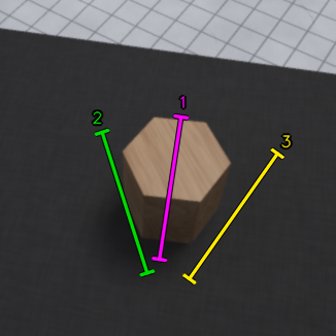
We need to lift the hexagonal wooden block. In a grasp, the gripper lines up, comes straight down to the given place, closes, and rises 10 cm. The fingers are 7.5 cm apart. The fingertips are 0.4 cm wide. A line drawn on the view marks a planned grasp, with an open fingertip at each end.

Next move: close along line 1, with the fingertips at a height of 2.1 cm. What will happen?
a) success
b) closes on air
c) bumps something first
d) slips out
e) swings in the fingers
a
